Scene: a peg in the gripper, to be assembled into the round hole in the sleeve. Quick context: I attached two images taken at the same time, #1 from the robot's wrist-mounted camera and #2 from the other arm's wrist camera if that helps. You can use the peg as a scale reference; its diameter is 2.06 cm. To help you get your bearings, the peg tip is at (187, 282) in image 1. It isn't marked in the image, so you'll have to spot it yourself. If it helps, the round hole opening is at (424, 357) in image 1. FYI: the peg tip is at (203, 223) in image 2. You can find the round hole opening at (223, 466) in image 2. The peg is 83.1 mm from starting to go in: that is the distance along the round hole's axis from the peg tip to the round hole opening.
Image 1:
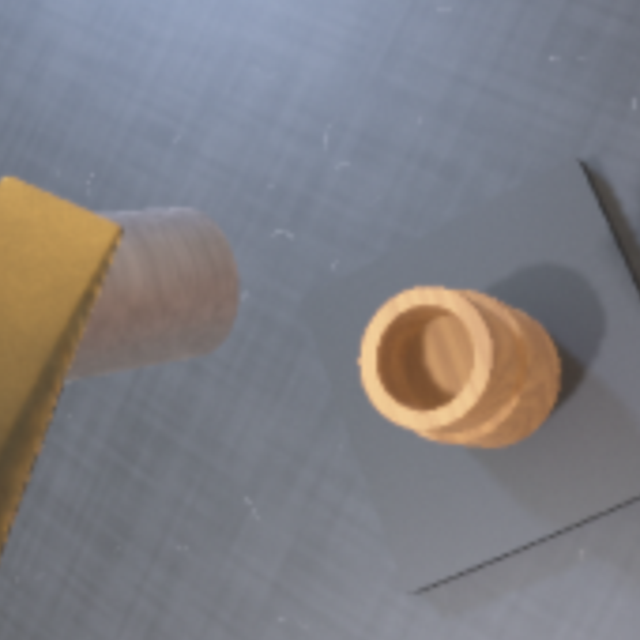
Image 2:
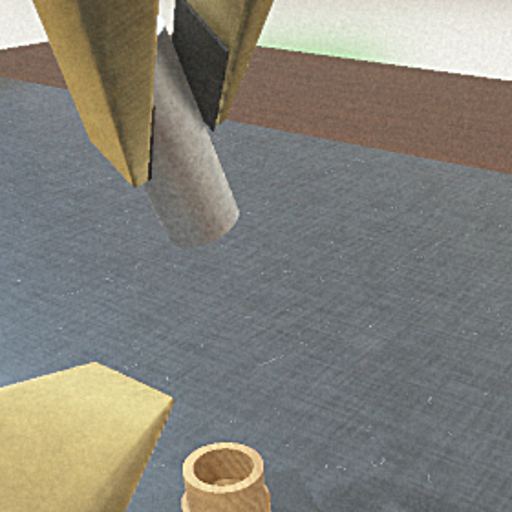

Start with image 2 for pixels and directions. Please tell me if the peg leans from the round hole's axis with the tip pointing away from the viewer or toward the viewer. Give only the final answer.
Away

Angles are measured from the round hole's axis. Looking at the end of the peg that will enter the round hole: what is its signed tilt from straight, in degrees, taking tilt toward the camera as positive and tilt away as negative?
-11°

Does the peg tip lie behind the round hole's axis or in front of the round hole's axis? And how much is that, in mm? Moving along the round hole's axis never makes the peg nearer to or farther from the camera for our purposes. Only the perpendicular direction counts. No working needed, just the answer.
Behind, 0.5 mm

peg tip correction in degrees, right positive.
-18

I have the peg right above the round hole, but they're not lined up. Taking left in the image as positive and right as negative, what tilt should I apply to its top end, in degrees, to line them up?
-18°
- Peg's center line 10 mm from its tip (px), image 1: (130, 289)
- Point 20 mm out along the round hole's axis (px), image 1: (381, 345)
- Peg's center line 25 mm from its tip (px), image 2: (162, 132)
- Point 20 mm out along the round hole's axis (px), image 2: (218, 418)
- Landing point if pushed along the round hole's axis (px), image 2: (225, 465)
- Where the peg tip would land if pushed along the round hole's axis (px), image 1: (427, 353)
